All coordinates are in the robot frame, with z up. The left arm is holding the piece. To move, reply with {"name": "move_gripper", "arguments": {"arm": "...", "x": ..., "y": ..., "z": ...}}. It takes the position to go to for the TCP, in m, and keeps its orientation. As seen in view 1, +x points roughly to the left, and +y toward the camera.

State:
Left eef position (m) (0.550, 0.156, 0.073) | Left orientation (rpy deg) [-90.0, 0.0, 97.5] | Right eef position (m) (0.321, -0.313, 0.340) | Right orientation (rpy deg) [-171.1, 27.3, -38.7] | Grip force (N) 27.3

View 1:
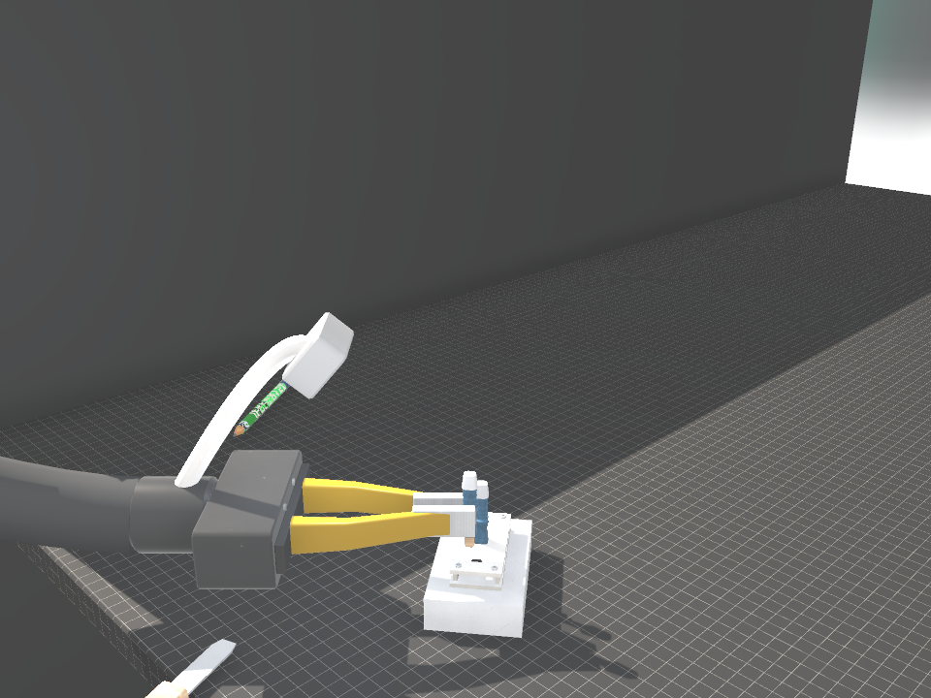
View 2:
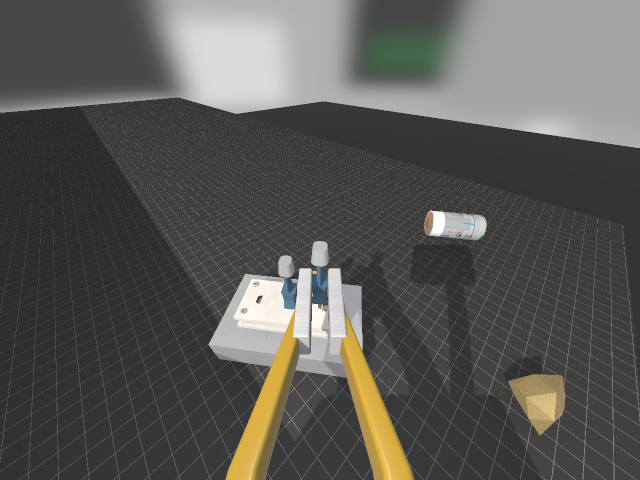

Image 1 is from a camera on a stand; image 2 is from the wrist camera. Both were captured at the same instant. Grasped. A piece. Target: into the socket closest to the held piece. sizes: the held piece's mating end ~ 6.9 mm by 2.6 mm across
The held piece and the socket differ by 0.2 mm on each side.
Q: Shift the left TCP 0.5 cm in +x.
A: {"name": "move_gripper", "arguments": {"arm": "left", "x": 0.555, "y": 0.156, "z": 0.073}}
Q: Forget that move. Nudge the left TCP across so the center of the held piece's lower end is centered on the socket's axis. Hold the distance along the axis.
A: {"name": "move_gripper", "arguments": {"arm": "left", "x": 0.544, "y": 0.159, "z": 0.073}}
